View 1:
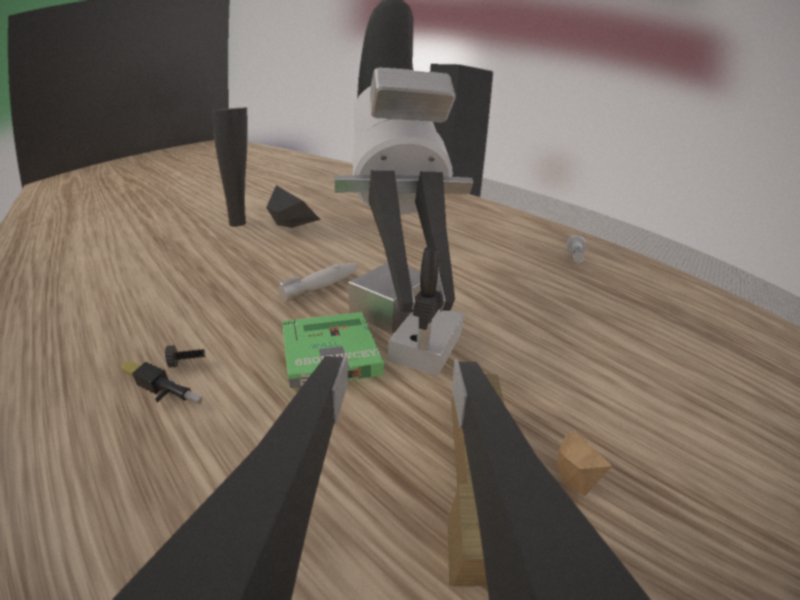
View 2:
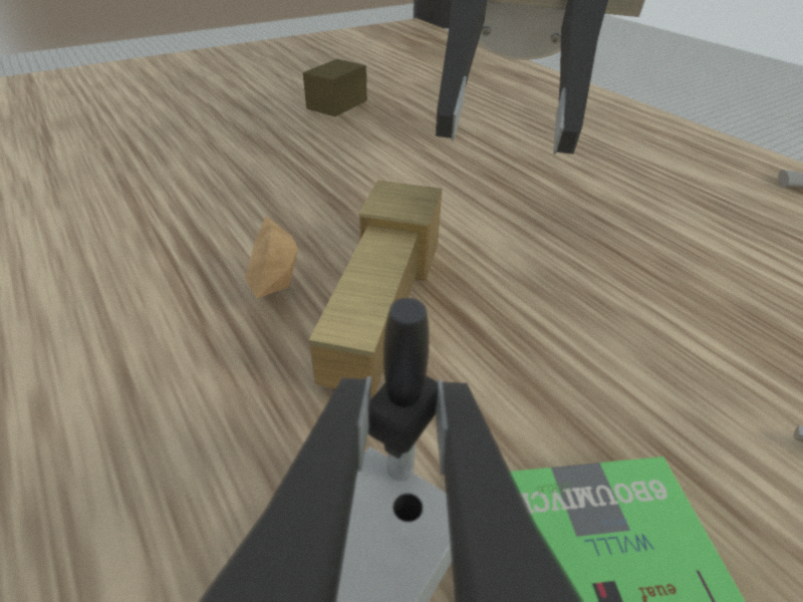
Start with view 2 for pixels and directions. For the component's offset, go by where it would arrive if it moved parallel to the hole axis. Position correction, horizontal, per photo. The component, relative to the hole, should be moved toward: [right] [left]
Right
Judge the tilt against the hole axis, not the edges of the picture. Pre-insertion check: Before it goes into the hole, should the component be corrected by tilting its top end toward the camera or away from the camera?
Its top end should be tilted 2° away from the camera.
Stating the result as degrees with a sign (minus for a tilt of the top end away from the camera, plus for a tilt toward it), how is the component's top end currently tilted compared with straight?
+2°
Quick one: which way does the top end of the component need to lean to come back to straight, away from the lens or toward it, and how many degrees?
Away from the lens, 2°
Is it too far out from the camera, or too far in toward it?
Too far out from the camera, 10.5 mm.
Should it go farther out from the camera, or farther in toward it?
Farther in toward the camera, 10.5 mm.
